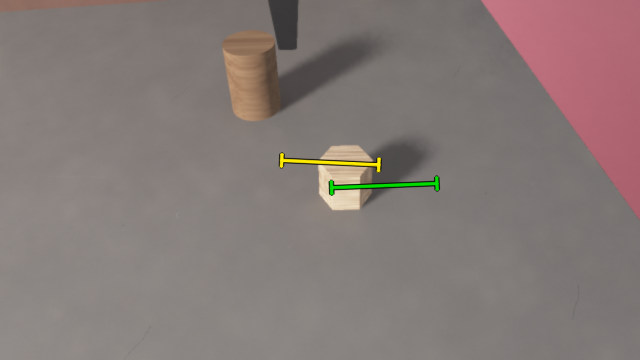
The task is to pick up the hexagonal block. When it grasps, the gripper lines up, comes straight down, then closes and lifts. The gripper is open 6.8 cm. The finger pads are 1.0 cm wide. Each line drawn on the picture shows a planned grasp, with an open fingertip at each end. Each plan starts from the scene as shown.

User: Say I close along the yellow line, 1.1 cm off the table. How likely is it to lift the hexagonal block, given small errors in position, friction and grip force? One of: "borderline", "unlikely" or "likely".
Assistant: unlikely

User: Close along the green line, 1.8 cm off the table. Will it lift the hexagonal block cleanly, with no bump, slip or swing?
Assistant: No
